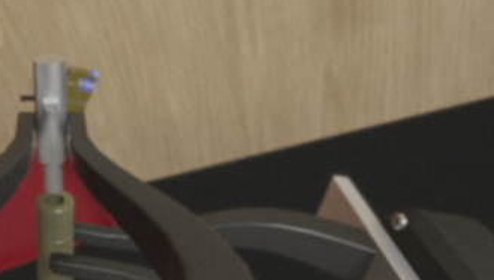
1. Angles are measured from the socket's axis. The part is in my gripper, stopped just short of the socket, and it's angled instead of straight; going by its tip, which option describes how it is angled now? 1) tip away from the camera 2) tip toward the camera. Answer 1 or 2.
2

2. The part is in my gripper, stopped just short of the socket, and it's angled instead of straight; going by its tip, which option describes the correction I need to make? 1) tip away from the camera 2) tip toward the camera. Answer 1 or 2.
1

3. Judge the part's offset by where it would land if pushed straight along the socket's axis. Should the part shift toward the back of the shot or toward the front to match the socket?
Toward the back
